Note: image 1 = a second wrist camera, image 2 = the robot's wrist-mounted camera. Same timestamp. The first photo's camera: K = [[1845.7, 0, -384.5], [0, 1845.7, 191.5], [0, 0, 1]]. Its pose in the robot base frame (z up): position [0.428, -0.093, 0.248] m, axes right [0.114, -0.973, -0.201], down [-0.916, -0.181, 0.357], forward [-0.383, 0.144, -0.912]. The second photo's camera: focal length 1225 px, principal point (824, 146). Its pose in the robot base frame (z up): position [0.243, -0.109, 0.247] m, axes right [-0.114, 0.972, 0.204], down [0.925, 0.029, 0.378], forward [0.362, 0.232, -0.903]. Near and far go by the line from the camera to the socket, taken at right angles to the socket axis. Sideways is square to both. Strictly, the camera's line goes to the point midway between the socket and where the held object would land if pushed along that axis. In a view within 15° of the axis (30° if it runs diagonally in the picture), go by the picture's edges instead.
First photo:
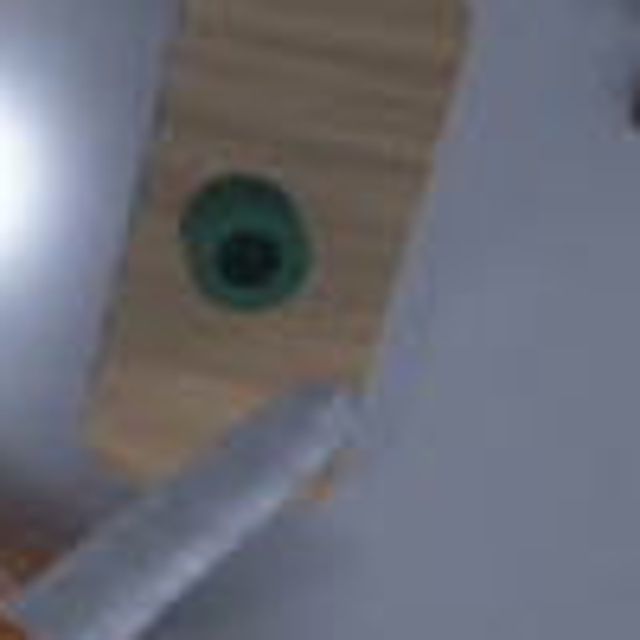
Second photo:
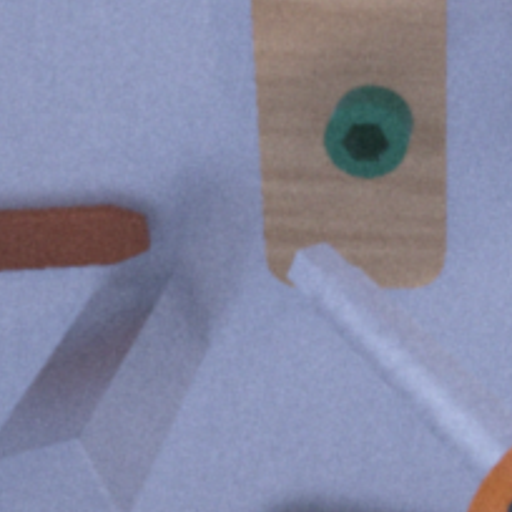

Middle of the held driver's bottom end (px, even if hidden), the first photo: (320, 412)
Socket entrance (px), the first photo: (248, 260)
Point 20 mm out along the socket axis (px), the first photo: (266, 325)
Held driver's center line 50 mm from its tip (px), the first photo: (94, 599)
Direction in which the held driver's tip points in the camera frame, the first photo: [0.67, -0.24, 0.71]
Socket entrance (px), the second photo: (365, 142)
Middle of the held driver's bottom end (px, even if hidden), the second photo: (314, 266)
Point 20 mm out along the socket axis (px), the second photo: (350, 185)
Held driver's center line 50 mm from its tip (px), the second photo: (461, 412)
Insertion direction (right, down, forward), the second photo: [-0.20, -0.38, 0.90]
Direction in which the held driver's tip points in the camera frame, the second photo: [-0.67, -0.31, 0.67]
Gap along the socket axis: 46.2 mm
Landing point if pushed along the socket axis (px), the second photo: (355, 154)
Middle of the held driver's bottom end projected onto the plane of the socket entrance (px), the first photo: (268, 246)
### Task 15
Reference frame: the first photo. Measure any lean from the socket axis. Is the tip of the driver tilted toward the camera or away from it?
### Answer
away
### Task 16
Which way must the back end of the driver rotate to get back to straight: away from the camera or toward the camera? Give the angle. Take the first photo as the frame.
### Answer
Away from the camera, 14°
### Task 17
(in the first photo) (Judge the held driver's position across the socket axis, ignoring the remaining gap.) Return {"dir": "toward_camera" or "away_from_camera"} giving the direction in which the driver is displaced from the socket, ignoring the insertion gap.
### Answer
{"dir": "toward_camera"}
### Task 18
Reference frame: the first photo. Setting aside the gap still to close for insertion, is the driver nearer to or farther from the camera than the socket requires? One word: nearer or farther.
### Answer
nearer
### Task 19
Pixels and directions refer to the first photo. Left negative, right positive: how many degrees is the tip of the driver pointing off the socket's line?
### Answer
27°
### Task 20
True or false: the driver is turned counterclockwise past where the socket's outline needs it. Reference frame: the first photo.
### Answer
True
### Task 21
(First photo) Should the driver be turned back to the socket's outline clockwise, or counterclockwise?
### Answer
clockwise
